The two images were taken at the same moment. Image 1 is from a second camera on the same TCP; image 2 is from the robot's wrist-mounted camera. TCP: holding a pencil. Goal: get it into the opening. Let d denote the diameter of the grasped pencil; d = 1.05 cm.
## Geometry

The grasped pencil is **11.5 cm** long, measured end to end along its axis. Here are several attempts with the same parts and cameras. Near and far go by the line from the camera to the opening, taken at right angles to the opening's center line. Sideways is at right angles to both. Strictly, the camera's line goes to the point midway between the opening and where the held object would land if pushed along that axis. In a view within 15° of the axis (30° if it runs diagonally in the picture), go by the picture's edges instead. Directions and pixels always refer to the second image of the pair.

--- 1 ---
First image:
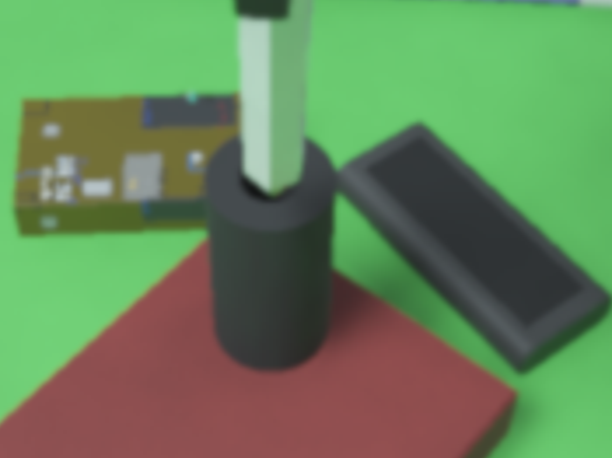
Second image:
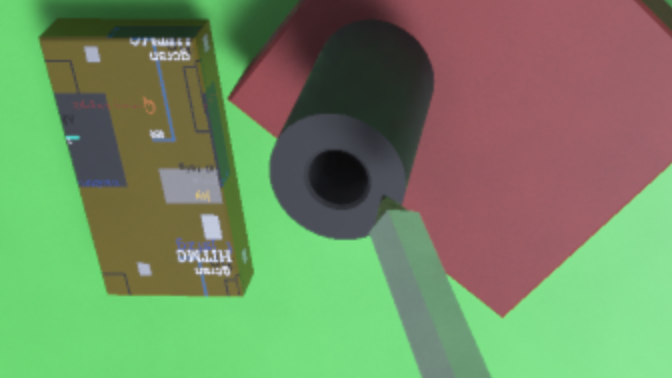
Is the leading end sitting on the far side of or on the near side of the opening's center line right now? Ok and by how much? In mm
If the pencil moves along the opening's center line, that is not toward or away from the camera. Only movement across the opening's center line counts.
Near side, 3.9 mm
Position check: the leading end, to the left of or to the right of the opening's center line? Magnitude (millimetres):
Right, 8.9 mm

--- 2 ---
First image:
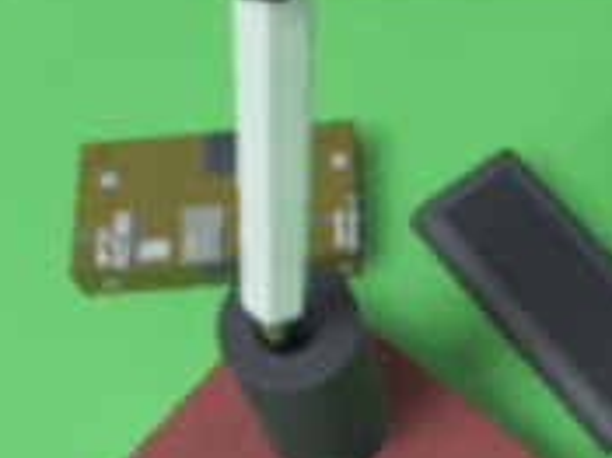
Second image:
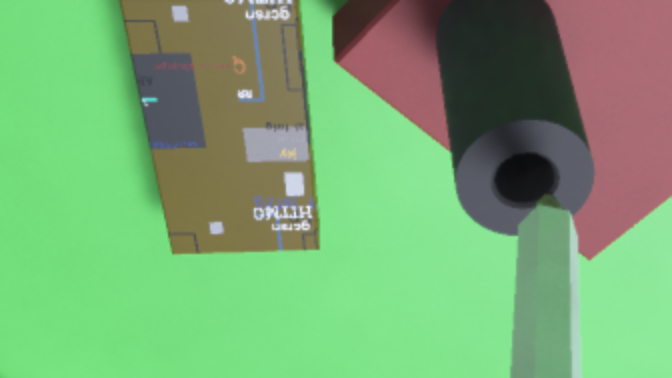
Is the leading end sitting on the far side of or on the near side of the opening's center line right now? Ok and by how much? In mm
Far side, 2.8 mm
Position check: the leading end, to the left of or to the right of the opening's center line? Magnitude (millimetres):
Right, 3.7 mm

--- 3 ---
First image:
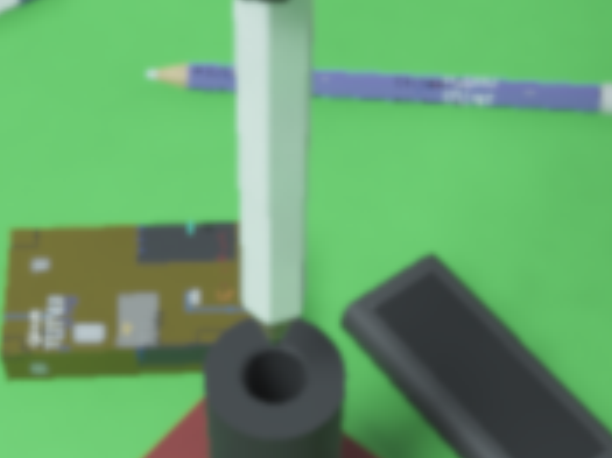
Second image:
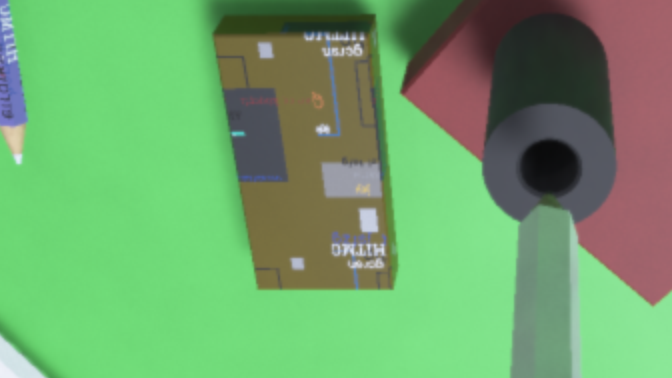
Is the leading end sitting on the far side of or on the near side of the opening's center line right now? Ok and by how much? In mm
0.0 mm
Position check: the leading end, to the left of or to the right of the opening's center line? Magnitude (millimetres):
0.0 mm

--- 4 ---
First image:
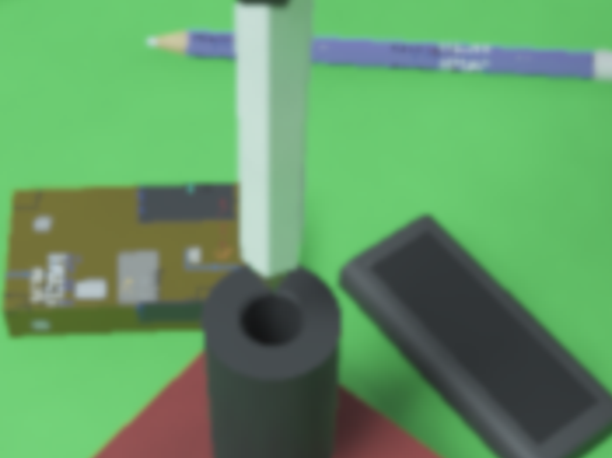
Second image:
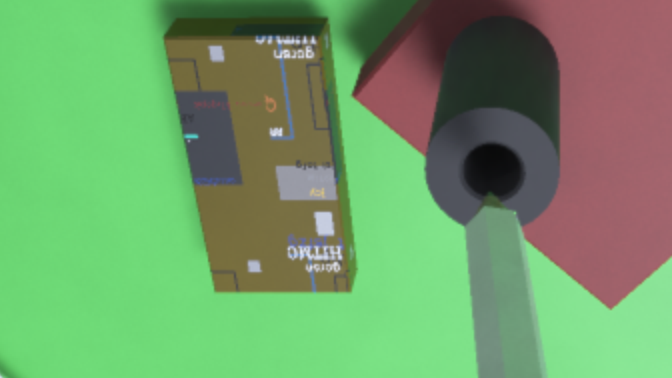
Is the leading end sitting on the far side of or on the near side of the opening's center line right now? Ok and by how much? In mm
0.0 mm
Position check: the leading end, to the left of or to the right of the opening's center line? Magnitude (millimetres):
0.0 mm

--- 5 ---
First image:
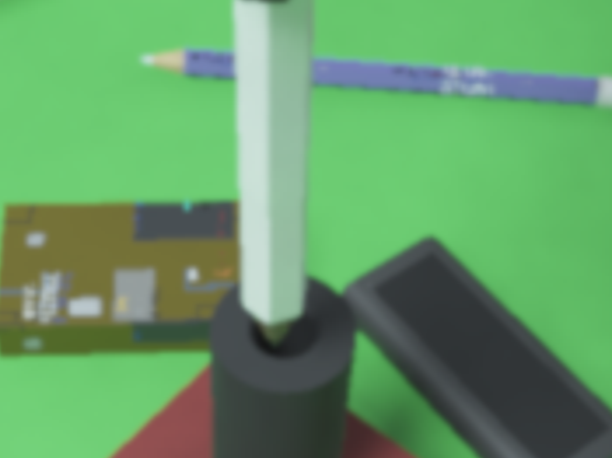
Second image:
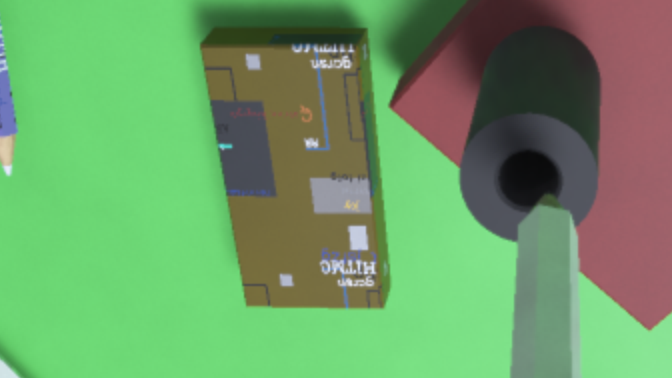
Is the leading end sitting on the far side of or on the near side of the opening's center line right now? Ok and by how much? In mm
Far side, 1.3 mm
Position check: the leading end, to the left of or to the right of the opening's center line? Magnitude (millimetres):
Right, 3.9 mm

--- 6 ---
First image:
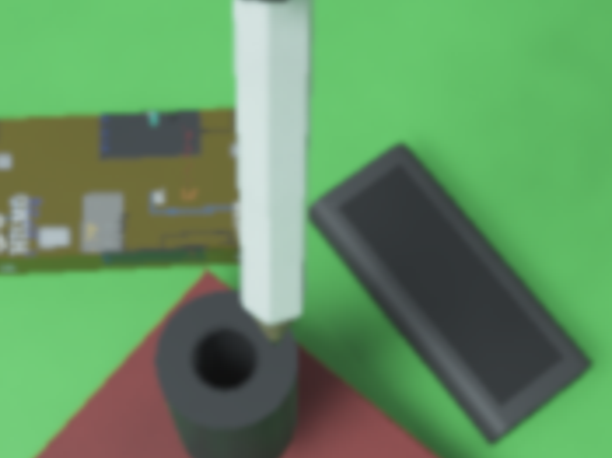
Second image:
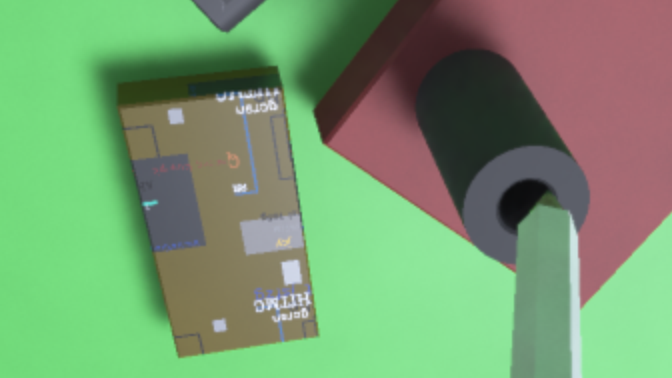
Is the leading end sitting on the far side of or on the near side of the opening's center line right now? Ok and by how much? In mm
Near side, 7.4 mm
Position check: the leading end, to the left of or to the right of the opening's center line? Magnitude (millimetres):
Right, 4.7 mm
